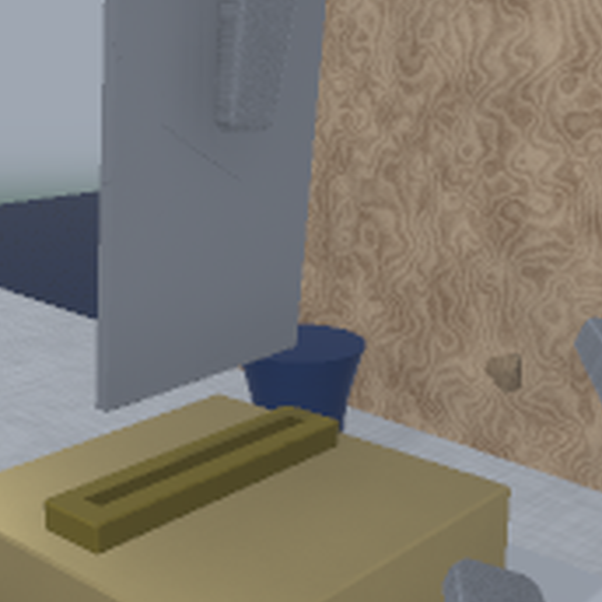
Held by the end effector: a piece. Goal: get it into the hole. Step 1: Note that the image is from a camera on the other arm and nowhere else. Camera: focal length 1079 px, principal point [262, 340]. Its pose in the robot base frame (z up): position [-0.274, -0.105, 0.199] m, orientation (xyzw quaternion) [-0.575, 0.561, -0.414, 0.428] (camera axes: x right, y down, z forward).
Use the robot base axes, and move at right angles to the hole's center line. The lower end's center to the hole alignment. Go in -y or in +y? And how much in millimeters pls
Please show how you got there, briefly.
Move right ≈ -0.4 mm, along [0.08, -1.00, 0.00]
Move away from the camera ≈ -4.4 mm, along [1.00, 0.08, 0.00]
y: -0.4 × -1.0 + -4.4 × 0.08 = 0.0 mm
Answer: 0.0 mm
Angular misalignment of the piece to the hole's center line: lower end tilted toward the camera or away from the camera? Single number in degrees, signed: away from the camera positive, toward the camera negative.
3
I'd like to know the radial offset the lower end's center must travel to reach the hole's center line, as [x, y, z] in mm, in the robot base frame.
[-4.4, 0.0, 0.0]
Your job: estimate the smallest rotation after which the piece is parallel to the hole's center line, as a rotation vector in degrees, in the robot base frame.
[-4, 2, 0]
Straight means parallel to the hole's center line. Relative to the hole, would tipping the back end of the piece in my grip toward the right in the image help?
No
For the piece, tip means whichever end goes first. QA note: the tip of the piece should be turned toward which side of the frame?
Right
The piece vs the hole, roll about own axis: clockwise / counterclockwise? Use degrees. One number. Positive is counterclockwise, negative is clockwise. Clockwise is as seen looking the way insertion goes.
3
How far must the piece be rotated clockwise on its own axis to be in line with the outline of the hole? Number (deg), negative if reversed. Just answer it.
3
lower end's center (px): [204, 375]
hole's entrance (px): [204, 456]
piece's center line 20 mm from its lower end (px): [210, 267]
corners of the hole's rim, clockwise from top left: [83, 498], [289, 415], [306, 420], [100, 506]
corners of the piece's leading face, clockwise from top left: [95, 408], [285, 343], [296, 347], [106, 413]
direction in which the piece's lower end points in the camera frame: [-0.07, 0.94, 0.33]
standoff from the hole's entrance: 13.9 mm
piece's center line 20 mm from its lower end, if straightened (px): [202, 266]
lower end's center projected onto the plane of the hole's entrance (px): [206, 447]
